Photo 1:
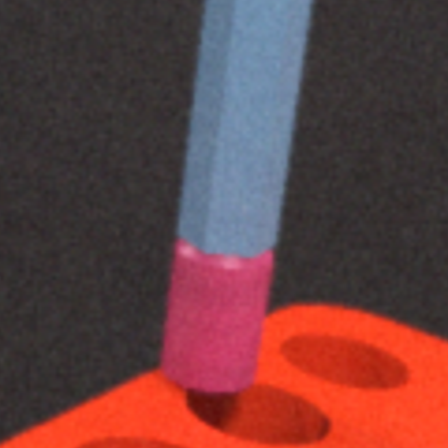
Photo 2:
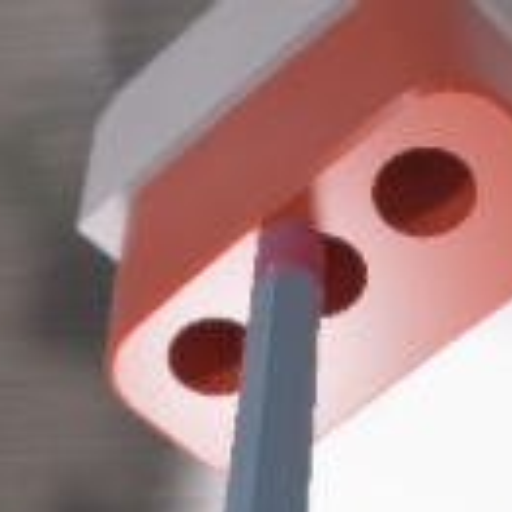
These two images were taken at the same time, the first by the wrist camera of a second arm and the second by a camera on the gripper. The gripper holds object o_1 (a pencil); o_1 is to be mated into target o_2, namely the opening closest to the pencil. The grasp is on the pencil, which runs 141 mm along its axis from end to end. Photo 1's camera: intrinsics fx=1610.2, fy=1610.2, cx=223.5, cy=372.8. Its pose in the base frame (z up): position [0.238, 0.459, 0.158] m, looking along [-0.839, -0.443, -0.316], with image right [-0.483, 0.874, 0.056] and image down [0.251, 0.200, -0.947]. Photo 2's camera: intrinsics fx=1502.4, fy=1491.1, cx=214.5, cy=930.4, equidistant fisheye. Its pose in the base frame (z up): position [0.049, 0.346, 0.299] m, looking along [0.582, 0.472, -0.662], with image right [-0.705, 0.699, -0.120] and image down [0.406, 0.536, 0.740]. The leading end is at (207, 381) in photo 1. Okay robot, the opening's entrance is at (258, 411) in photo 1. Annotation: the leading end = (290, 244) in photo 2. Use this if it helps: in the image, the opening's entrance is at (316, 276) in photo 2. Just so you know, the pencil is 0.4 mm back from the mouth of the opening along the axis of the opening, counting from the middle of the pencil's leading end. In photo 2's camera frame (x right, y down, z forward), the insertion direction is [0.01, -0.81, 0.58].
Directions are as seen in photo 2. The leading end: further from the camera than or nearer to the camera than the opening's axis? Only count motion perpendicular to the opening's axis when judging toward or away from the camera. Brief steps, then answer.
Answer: Photo 2: leading end at (290, 244), opening at (316, 276)
Photo 1: leading end at (207, 381), opening at (258, 411)
Let g be the gap along the axis, d the offset away from photo 2's camera, and s the offset to the right in photo 2
s ≈ -3.1 mm
In photo 2 it looks -4.6 mm out along the axis: 0.49 g + 0.87 d + 0.01 s = -4.6
In photo 1 it looks 1.7 mm out along the axis: 0.92 g - 0.35 d + 0.18 s = 1.7
Solving: g = 0.4 mm, d = -5.5 mm
Answer: nearer
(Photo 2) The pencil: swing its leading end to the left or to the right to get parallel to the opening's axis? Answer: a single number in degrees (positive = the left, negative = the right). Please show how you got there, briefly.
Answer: Leading end at (290, 244)
50 mm back along its center line: (271, 460)
If it were straight, that would be at (303, 462)
The difference has a component of 31.9 px to the left
At about 9.4 px/mm, that's 31.9 / 9.4 = 3.4 mm
Its back end leans asin(3.4 / 50) = 4° that way, so its leading end points to the right
Answer: 4
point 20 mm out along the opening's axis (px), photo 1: (303, 207)
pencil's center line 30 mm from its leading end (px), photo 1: (249, 68)
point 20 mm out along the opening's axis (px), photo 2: (323, 353)
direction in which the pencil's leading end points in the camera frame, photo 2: [0.08, -0.81, 0.58]
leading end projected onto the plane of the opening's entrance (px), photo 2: (290, 243)
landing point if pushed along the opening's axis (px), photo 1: (206, 385)
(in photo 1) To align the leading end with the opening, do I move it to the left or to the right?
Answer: right
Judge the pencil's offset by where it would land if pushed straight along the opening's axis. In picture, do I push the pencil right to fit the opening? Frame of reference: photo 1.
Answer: Yes
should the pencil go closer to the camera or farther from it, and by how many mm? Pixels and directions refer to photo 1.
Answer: closer to the camera, 3.6 mm
